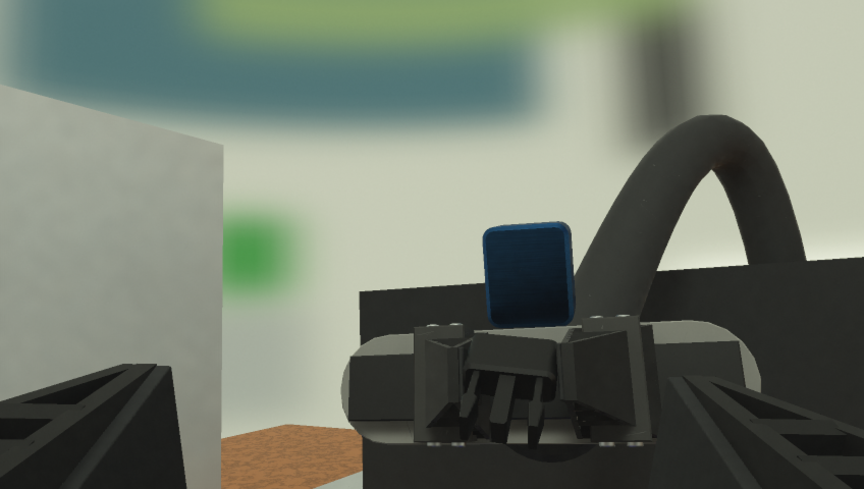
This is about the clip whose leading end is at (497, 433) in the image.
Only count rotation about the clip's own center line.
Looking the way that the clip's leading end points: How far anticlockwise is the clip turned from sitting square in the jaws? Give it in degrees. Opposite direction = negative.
8

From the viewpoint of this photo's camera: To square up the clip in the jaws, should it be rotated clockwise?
No

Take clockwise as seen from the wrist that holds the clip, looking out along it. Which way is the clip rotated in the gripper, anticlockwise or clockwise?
Anticlockwise

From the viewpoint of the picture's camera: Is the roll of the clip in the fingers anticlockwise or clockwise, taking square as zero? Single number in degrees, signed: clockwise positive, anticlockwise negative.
8

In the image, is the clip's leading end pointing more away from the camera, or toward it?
Toward
